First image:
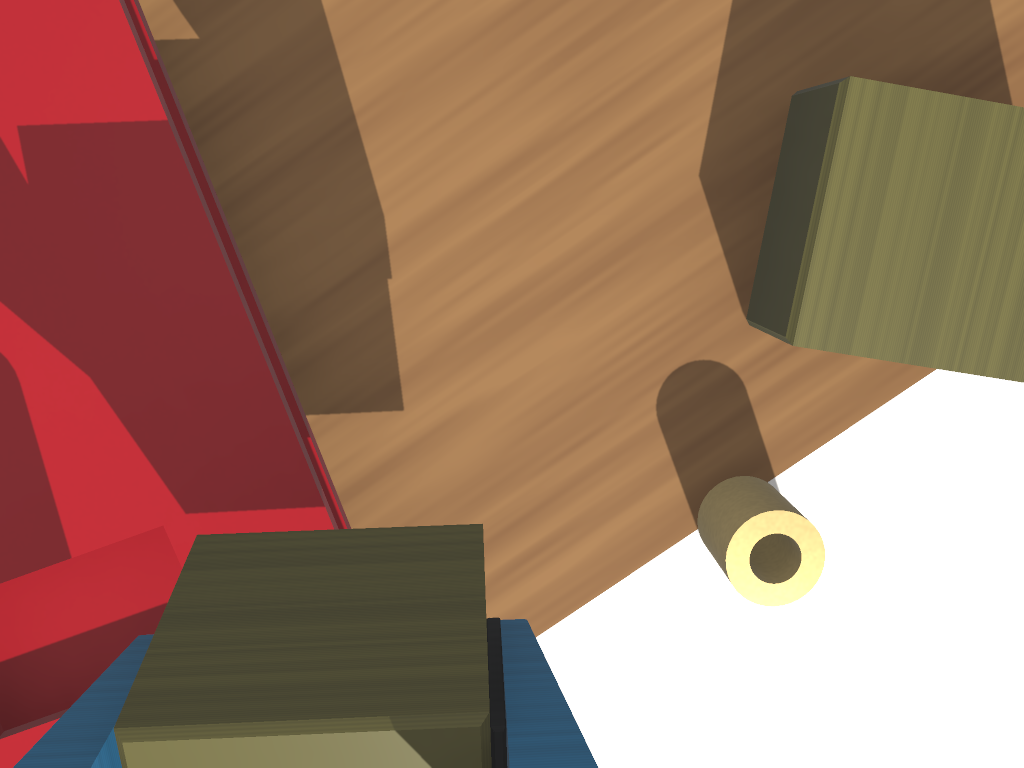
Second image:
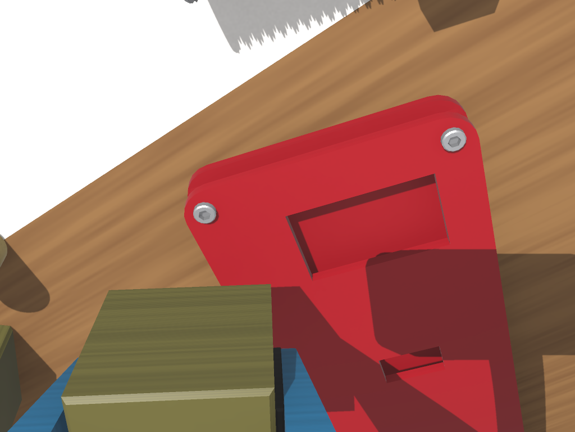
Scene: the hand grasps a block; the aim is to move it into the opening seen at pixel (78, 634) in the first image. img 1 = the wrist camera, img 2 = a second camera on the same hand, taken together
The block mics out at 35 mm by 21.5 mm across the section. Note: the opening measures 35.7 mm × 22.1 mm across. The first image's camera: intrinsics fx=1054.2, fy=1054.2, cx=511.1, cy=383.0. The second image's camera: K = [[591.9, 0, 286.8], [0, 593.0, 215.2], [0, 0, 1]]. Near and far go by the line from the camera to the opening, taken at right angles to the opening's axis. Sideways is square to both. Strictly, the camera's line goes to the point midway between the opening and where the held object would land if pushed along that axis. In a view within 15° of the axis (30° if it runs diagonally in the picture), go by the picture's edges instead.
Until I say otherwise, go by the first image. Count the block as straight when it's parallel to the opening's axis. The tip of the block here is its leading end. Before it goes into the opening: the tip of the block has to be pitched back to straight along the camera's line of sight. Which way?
Away from the lens
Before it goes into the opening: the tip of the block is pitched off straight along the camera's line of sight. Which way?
Toward the lens
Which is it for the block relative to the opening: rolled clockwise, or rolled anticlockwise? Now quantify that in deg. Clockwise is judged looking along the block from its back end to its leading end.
18° clockwise
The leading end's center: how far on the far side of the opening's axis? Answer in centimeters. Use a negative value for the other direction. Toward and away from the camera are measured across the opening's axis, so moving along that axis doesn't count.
-3.2
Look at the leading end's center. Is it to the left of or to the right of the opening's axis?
Right
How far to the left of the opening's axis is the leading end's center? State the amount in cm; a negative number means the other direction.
-2.9
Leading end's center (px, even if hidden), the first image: (348, 597)
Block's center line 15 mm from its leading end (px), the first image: (335, 674)
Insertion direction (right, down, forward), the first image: [-0.05, -0.18, 0.98]
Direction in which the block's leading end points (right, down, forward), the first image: [-0.04, -0.40, 0.91]
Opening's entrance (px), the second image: (369, 230)
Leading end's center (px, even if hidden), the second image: (194, 326)
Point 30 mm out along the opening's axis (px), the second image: (391, 323)
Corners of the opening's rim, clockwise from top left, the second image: (285, 216), (435, 173), (450, 244), (312, 281)
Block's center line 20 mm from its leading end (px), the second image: (184, 385)
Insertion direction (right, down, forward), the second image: [-0.04, -0.60, 0.80]
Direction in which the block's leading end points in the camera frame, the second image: [-0.04, -0.40, 0.91]
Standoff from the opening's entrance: 1.9 cm
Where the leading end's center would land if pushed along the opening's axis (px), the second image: (201, 270)
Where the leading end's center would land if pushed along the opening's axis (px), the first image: (361, 548)
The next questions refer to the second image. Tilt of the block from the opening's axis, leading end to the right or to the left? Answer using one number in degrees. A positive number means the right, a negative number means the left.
-1
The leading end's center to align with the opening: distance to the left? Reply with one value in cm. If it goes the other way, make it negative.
-4.2
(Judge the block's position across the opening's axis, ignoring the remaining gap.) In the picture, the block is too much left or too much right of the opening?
Too much left
